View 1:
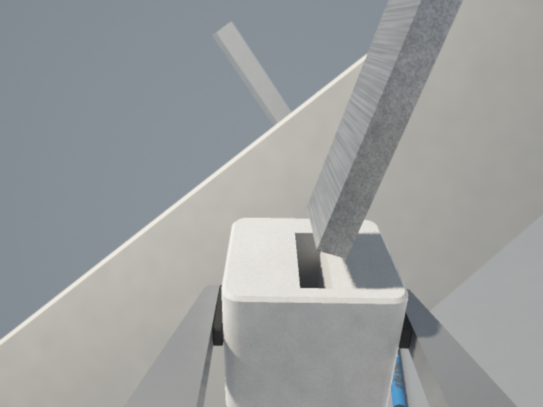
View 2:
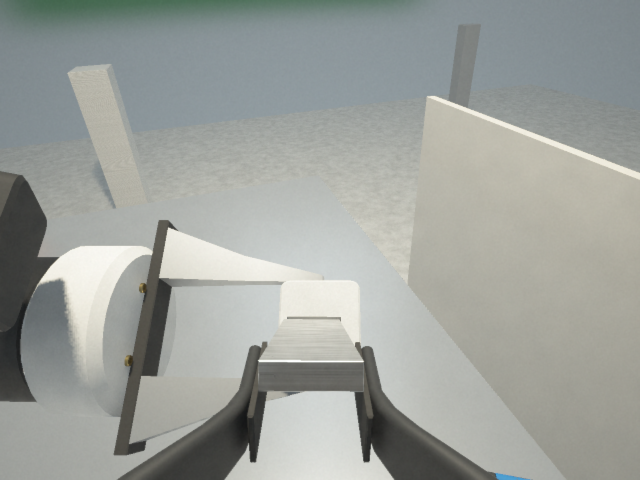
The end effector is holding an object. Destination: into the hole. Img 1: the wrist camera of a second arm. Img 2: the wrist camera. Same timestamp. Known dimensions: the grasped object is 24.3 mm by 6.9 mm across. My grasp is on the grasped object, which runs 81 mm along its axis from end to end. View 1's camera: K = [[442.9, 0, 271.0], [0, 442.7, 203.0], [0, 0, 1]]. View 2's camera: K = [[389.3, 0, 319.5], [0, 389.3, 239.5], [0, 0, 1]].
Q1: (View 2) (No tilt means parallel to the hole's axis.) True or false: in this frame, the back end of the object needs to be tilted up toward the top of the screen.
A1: True
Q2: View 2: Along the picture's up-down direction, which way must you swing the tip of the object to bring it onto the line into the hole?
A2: Downward
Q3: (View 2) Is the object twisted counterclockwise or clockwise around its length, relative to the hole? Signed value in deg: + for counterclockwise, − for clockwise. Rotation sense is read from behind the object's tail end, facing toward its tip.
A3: 0.0
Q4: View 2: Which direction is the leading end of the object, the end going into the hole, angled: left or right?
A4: left
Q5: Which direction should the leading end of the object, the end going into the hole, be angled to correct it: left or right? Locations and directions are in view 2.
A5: right
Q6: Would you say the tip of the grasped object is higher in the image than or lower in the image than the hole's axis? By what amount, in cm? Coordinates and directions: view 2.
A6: 0.24 cm lower
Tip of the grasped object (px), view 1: x=324, y=231
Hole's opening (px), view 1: x=312, y=257
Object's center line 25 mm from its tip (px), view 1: x=365, y=133
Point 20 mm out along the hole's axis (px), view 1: x=317, y=183
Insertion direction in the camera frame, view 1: [-0.02, 0.90, 0.44]
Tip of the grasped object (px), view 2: x=311, y=327
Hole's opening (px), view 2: x=313, y=324
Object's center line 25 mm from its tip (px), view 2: x=311, y=336
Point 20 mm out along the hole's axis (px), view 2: x=309, y=316
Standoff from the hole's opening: 0.78 cm
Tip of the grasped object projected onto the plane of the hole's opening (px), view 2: x=312, y=330
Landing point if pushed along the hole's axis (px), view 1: x=322, y=258
